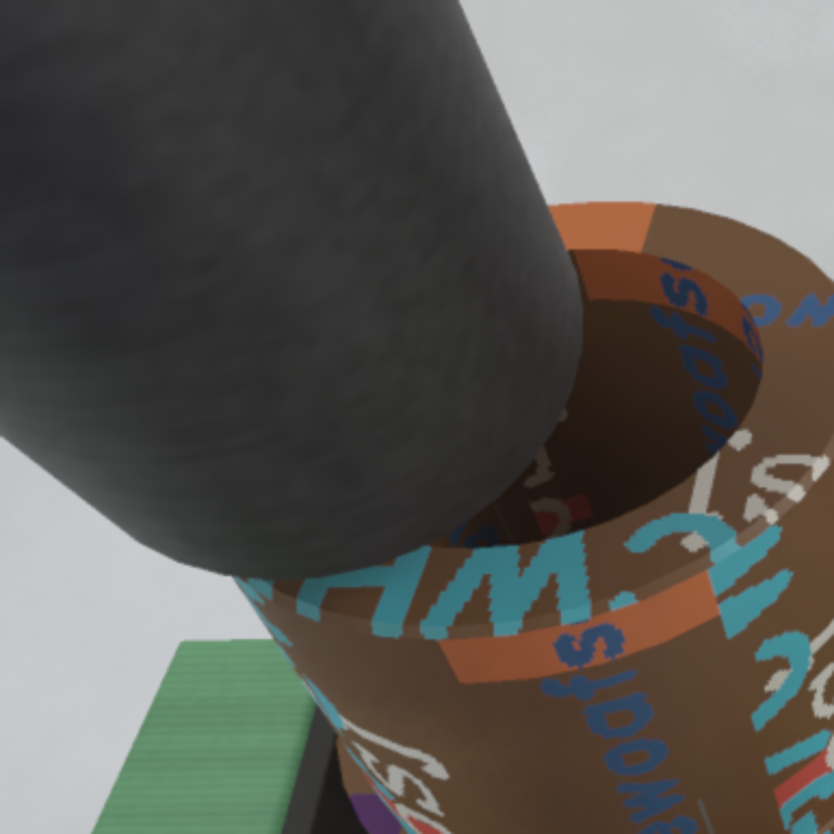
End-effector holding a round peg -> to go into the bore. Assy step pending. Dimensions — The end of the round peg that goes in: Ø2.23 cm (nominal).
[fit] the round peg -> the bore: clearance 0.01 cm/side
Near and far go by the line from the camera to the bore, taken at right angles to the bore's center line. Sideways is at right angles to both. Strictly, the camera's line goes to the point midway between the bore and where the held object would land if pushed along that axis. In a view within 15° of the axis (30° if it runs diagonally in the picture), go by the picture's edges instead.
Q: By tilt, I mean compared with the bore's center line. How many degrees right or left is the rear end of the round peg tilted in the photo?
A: 6° left.

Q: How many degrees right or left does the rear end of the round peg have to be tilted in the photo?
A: 6° right.

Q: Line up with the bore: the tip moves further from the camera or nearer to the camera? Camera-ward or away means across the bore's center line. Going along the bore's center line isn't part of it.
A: Further

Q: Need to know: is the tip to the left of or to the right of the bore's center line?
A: Left

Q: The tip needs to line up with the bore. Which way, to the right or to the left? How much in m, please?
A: Right, 0.0078 m

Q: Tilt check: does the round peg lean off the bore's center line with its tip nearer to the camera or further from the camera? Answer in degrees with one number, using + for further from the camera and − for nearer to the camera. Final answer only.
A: 19
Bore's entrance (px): [534, 383]
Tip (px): [321, 342]
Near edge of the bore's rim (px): [605, 522]
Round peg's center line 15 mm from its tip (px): [131, 95]
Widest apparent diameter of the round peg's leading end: 542 px
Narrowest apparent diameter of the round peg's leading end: 432 px
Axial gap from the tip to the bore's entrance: 0.0070 m
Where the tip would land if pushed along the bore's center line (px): [382, 462]
